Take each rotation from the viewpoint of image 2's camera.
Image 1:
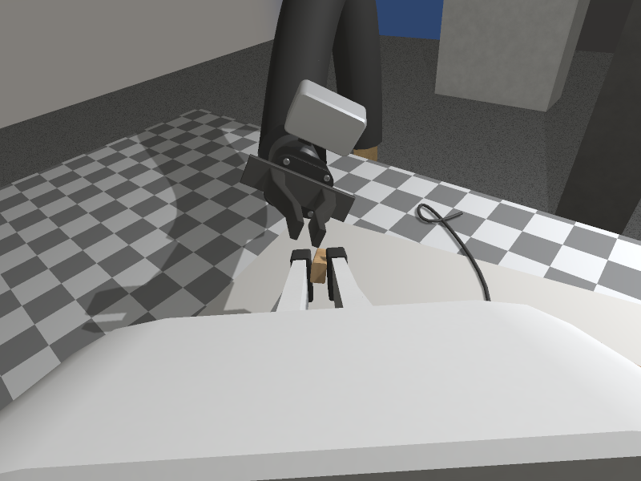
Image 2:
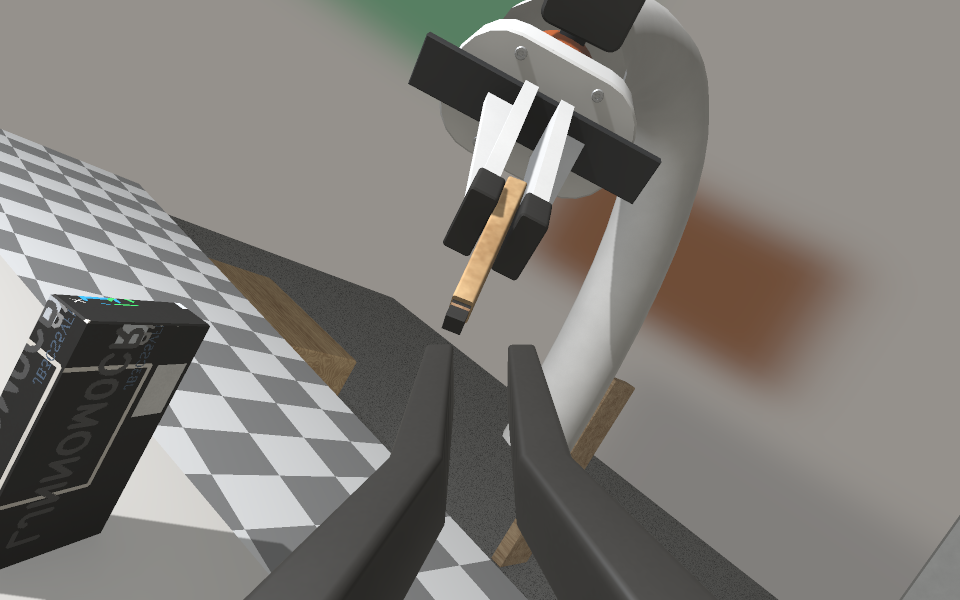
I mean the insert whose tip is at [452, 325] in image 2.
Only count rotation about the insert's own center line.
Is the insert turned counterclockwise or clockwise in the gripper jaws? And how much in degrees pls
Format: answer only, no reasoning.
9° counterclockwise

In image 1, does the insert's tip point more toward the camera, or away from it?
Away
